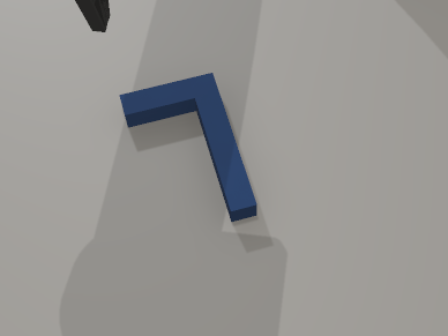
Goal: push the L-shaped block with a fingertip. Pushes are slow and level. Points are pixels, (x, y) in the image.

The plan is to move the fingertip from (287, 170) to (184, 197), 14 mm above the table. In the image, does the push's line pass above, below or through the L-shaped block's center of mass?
Below it

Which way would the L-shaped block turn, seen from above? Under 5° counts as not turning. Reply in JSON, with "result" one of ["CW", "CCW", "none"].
{"result": "CW"}
